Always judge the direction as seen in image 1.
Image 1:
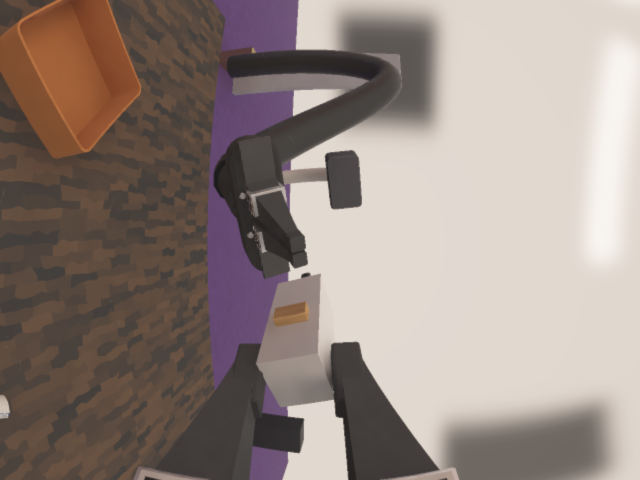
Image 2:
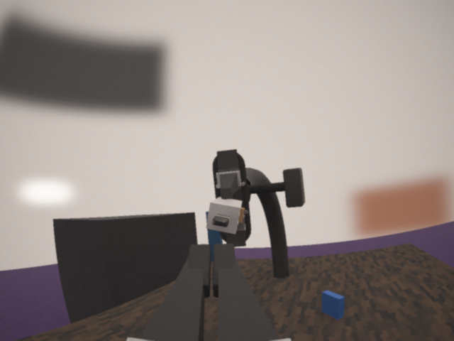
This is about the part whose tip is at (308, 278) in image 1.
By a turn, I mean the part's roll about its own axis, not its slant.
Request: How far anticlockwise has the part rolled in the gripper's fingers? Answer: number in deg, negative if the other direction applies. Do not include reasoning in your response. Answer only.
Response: 15.2
